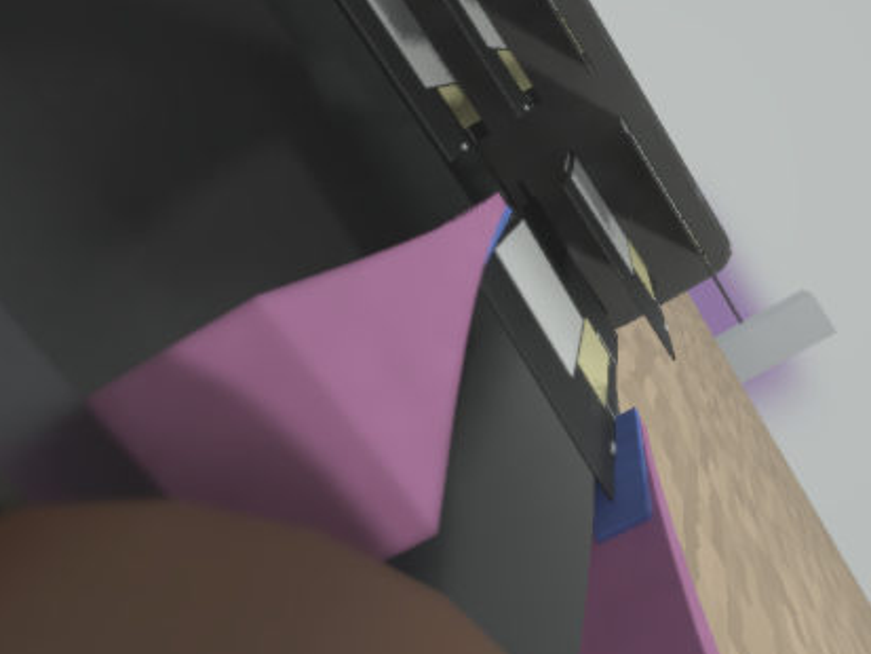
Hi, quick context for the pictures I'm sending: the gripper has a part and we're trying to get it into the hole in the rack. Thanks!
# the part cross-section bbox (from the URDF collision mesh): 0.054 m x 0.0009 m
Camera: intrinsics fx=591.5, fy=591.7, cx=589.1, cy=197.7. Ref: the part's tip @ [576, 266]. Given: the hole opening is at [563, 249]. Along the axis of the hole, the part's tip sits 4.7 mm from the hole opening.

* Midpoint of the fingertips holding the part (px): [554, 324]
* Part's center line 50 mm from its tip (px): [560, 318]
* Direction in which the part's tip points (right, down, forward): [0.06, -0.14, 0.99]
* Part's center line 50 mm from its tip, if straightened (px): [571, 336]
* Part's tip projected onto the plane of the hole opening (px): [576, 262]
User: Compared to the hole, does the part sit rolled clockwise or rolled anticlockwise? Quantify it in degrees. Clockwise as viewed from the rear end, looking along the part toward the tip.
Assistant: Clockwise, 1°
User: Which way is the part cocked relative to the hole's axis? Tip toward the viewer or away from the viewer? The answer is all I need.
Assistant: Away
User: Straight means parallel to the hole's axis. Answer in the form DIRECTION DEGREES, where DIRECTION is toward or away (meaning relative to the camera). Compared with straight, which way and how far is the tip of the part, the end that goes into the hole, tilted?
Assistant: away 5
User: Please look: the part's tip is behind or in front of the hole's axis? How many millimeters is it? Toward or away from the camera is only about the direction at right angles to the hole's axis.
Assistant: Behind, 4.0 mm
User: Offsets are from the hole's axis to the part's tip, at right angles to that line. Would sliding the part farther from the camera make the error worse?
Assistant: Yes
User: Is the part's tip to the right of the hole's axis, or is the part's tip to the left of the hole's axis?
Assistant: Right
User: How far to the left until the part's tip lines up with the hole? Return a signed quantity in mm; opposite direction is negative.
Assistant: 4.9
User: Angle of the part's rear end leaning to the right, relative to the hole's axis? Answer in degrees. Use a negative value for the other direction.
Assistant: -4
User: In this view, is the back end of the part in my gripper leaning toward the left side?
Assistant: Yes
